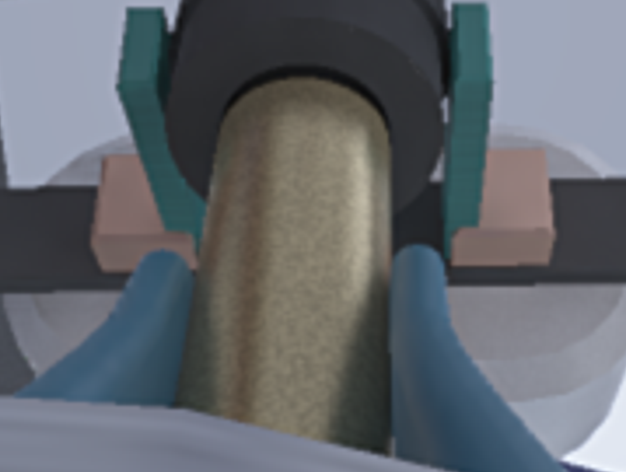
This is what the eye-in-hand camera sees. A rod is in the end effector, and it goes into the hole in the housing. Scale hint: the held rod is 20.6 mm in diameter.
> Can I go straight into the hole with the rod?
Yes. It's lined up and straight, so slide it straight in.
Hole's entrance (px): (305, 133)
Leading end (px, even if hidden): (304, 141)
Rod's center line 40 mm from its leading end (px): (283, 406)
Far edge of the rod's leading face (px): (300, 197)
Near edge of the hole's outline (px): (310, 64)
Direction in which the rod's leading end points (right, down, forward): [0.00, -0.54, 0.84]
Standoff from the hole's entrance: 1 mm
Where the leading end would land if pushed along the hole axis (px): (305, 133)
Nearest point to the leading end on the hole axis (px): (304, 141)
